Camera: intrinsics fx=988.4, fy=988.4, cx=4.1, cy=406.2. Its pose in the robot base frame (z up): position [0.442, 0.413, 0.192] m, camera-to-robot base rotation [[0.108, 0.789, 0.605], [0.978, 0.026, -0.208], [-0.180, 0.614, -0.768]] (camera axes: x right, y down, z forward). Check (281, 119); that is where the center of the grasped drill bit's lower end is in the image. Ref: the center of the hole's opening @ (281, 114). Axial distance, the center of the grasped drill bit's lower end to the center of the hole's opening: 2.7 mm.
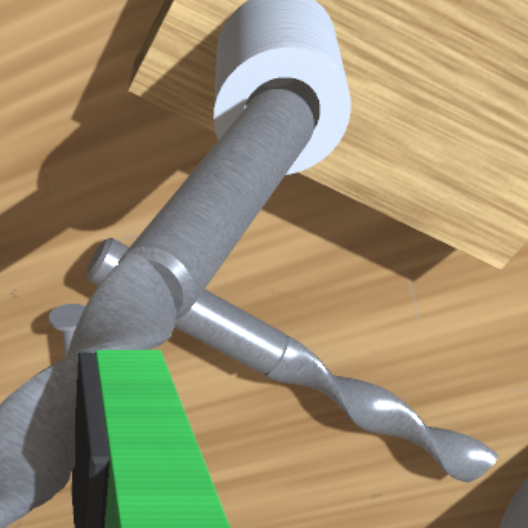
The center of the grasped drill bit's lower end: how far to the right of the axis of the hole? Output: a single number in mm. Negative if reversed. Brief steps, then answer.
Leading end at (281, 119), hole at (281, 114)
Gap along the axis ≈ 2.7 mm
Pushed straight in, it lands at (280, 112)
Its miss has a component of 0.5 px left
Scale that way ≈ 7.53 px/mm
Offset = 0.5 / 7.53 = 0.1 mm
Answer: -0.1
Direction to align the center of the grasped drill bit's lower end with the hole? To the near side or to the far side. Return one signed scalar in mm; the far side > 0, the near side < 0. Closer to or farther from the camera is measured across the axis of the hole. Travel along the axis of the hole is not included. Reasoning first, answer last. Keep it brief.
Leading end at (281, 119), hole at (281, 114)
Gap along the axis ≈ 2.7 mm
Pushed straight in, it lands at (280, 112)
Its miss has a component of 2.0 px to the near side
Scale that way ≈ 6.88 px/mm
Offset = 2.0 / 6.88 = 0.3 mm
Answer: +0.3
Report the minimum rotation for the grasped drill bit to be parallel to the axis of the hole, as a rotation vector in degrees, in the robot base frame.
[-20, -3, 0]
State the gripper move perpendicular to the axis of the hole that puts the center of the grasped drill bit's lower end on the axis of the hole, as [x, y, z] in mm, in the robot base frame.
[0.3, 0.1, 0.0]
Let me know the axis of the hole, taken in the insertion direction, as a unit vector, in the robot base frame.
[0.00, 0.00, -1.00]
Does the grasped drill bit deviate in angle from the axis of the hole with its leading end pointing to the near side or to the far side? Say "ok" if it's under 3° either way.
ok
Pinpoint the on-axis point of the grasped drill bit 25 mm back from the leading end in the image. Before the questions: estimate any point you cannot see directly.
(212, 208)
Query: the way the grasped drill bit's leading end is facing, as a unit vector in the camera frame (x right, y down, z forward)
[0.50, -0.61, 0.61]
